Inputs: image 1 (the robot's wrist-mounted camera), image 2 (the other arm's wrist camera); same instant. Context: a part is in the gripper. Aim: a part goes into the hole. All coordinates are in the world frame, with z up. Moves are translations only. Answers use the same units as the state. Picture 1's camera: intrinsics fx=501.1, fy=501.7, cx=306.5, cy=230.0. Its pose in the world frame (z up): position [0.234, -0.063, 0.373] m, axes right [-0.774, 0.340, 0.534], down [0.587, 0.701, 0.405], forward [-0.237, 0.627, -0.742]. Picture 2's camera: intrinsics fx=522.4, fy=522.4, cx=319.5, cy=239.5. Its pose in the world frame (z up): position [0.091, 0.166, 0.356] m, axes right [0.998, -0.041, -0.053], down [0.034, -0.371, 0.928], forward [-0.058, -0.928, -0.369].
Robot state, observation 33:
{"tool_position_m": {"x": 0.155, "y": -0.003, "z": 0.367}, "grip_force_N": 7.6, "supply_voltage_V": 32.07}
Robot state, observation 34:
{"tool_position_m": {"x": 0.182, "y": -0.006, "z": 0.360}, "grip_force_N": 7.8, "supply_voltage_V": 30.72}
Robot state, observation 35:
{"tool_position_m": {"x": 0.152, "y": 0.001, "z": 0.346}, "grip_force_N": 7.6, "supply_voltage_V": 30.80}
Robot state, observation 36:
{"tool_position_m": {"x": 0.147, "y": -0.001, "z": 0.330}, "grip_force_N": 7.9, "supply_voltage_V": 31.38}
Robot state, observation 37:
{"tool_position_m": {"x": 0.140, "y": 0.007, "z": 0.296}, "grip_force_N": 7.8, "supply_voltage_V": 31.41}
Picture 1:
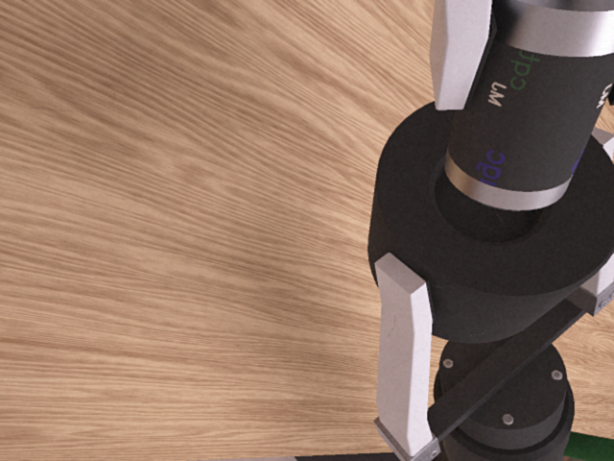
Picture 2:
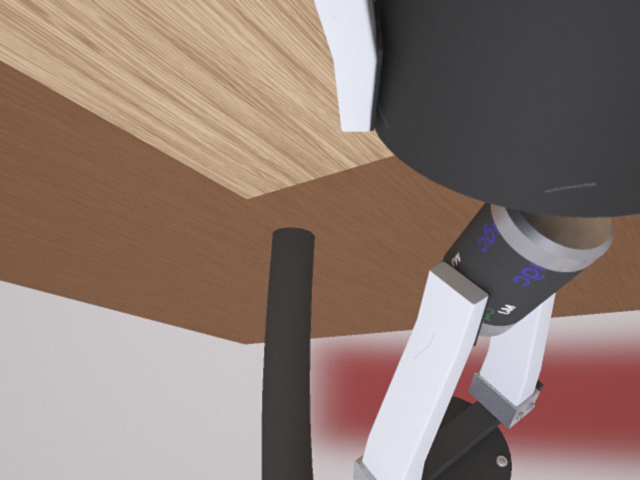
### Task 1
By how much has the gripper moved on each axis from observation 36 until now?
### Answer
{"x": -0.007, "y": 0.008, "z": -0.034}
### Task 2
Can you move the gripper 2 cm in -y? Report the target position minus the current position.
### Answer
{"x": 0.000, "y": -0.020, "z": 0.000}
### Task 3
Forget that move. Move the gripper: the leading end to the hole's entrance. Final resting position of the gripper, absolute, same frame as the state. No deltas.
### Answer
{"x": 0.132, "y": 0.025, "z": 0.282}
